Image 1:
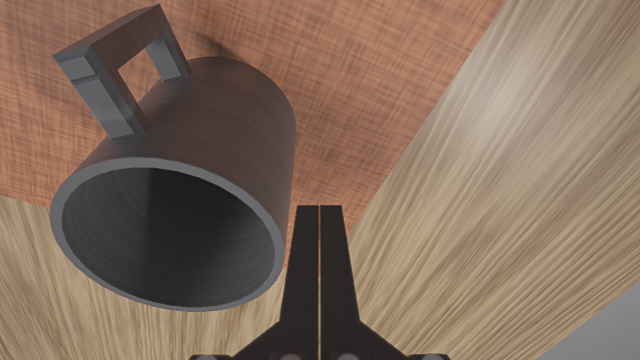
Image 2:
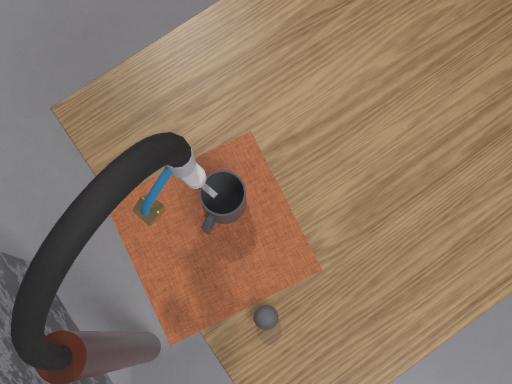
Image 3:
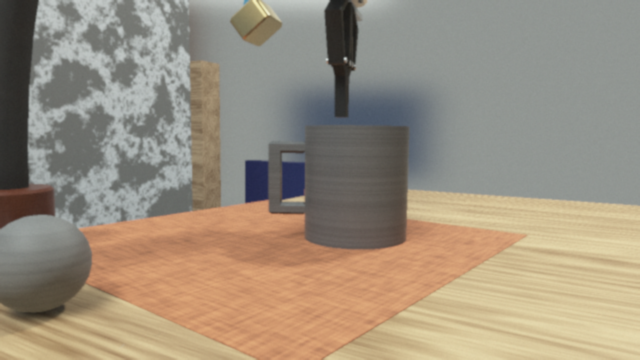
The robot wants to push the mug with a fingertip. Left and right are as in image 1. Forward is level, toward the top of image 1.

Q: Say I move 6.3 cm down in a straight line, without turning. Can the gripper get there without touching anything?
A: No.
